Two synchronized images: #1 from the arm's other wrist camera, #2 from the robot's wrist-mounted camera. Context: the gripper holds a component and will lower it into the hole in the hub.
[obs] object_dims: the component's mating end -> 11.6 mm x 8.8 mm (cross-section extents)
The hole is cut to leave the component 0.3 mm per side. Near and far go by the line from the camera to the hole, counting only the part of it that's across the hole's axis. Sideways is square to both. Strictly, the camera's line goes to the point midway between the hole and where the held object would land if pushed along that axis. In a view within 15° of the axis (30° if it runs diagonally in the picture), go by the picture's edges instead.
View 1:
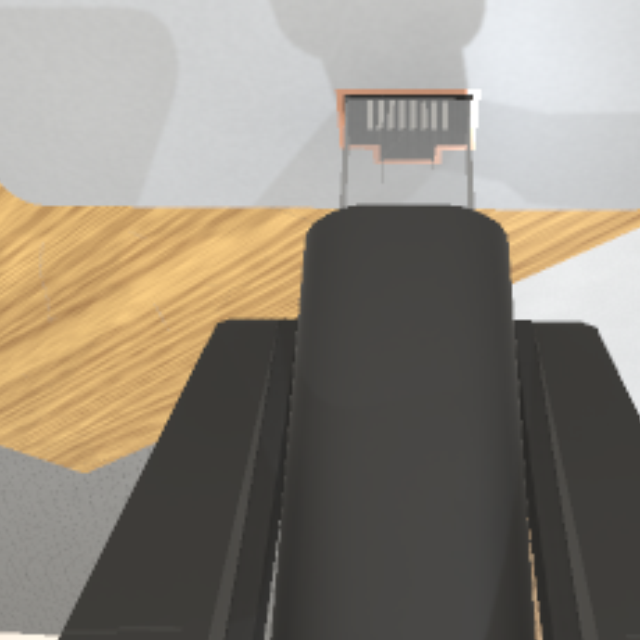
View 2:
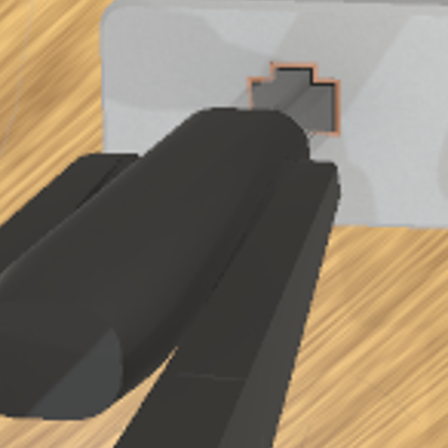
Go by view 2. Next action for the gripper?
It's lined up and straight, so slide it straight in.
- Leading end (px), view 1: (407, 121)
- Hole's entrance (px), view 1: (407, 120)
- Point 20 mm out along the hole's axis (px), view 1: (406, 294)
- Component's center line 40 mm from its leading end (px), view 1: (404, 530)
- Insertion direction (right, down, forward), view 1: [0.02, -0.82, 0.58]
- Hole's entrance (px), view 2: (294, 106)
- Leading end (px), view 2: (293, 106)
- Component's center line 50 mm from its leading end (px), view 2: (72, 329)
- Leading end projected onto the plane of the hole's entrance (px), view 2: (294, 106)
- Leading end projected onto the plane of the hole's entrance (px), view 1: (407, 120)
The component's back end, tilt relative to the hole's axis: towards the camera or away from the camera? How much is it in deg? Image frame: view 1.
0 deg
